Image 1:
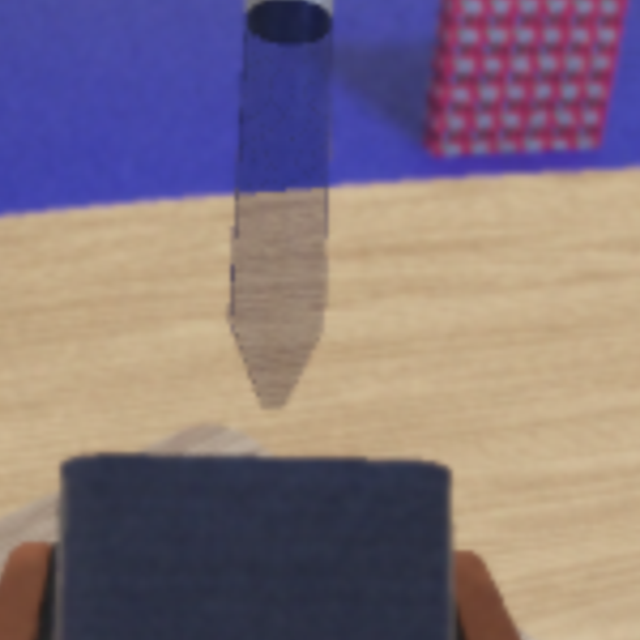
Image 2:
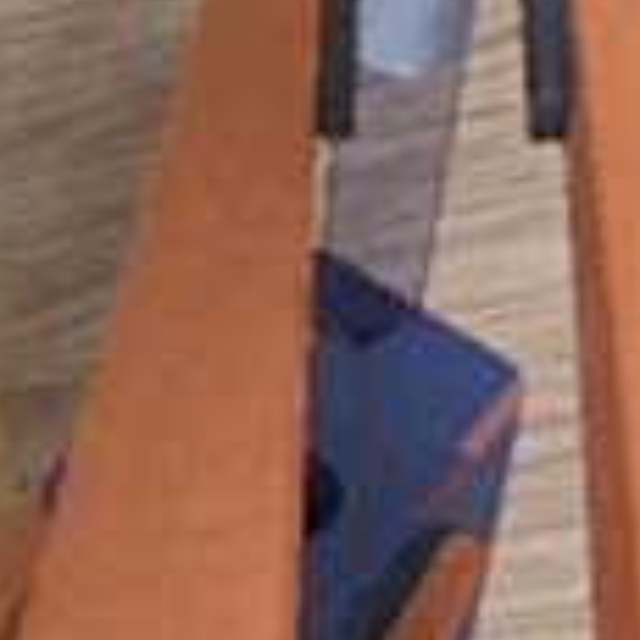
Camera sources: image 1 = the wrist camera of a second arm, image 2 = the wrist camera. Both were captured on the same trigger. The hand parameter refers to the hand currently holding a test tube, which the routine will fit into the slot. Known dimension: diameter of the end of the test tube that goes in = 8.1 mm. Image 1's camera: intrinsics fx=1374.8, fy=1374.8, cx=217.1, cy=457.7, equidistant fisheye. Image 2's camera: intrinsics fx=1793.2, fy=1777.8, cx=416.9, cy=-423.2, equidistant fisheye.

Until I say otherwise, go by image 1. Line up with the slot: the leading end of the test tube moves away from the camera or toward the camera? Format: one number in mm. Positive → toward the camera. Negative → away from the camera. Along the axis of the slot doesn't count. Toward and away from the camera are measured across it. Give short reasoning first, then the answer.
Image 1: tip at (272, 407), slot at (292, 502)
Image 2: tip at (364, 337), slot at (288, 494)
Let g be the gap along the axis, d the offset away from image 1's camera, and s the offset to the right in image 1
s ≈ -1.6 mm
In image 1 it looks 7.9 mm out along the axis: 0.98 g - 0.21 d = 7.9
In image 2 it looks 12.8 mm out along the axis: 0.47 g + 0.66 d - 0.58 s = 12.8
Solving: g = 10.3 mm, d = 10.6 mm
So: 10.6
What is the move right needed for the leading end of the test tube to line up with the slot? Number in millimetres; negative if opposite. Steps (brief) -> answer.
Tip at (272, 407), slot at (292, 502)
Gap along the axis ≈ 10.3 mm
Pushed straight in, it lands at (272, 530)
Its miss has a component of 20.4 px left
Scale that way ≈ 13.03 px/mm
Offset = 20.4 / 13.03 = 1.6 mm
So: 1.6
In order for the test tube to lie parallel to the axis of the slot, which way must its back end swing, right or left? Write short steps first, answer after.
Tip at (272, 407)
30 mm back along its center line: (286, 88)
If it were straight, that would be at (273, 86)
The difference has a component of 12.5 px right
At about 11.13 px/mm, that's 12.5 / 11.13 = 1.1 mm
Its back end leans asin(1.1 / 30) = 2° that way, so its tip points left
So: Left
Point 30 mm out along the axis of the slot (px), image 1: (292, 133)
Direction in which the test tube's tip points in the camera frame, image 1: [-0.05, 0.97, -0.25]
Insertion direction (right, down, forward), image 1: [-0.02, 0.97, -0.24]
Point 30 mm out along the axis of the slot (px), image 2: (290, 290)
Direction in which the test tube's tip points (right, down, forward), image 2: [-0.09, 0.83, 0.55]
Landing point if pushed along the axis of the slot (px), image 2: (360, 402)
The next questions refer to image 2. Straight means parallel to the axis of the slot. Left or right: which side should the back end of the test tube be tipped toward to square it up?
Left
